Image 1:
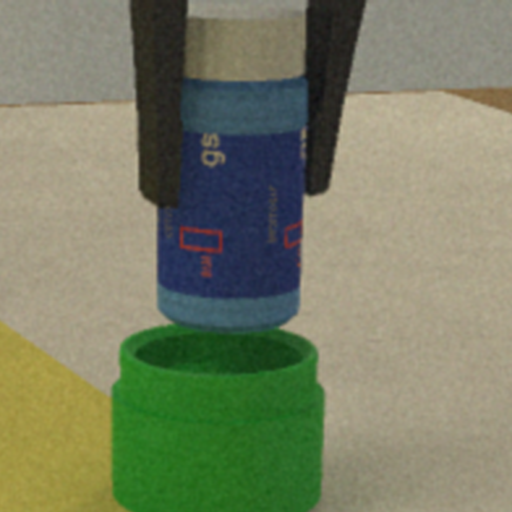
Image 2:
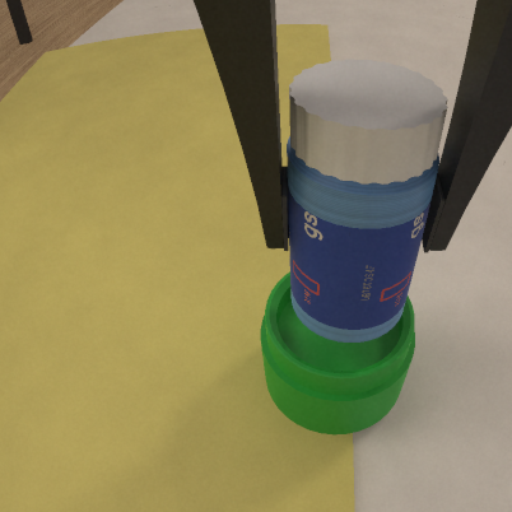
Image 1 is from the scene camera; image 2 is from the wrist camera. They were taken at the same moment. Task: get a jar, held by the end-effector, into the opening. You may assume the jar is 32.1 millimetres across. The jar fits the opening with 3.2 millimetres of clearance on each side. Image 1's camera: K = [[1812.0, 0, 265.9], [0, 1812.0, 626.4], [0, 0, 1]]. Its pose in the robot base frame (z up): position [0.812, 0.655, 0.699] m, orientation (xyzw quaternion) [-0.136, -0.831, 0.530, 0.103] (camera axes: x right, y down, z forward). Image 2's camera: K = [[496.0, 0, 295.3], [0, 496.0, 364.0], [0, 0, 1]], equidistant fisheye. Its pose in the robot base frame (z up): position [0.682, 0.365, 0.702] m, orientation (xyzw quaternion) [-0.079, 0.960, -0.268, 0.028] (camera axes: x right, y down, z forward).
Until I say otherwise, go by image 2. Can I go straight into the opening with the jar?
Yes. It's lined up and straight, so guide it straight in.
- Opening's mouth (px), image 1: (219, 347)
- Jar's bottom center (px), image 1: (228, 316)
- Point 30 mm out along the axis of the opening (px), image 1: (221, 214)
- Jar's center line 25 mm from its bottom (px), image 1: (230, 204)
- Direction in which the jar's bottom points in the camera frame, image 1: [-0.03, 0.91, 0.42]
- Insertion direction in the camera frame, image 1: [-0.03, 0.91, 0.42]
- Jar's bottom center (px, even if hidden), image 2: (347, 299)
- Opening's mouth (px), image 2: (340, 312)
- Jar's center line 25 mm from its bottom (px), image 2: (354, 236)
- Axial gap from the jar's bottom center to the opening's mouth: 7.4 mm
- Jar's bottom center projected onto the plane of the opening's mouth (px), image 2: (345, 315)
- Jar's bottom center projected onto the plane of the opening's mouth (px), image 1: (227, 348)
